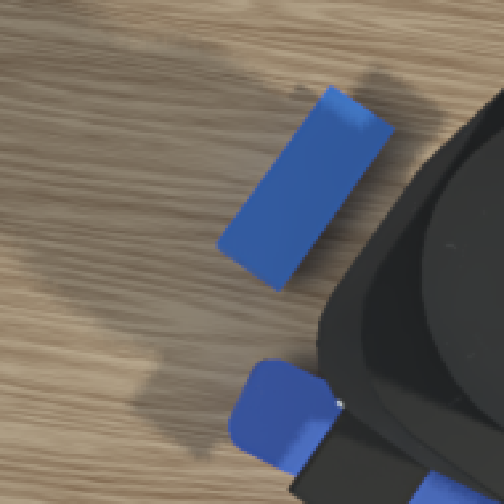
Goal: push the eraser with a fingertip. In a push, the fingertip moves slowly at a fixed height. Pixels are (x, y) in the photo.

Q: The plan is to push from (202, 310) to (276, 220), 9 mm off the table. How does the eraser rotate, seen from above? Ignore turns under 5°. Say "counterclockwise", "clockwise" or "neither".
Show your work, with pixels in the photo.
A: In the photo, it goes mostly up.
The center of mass is at (303, 189).
The push's line passes through the center of mass.
Pushing up, through the center of mass, slides it with almost no turn.
Answer: neither
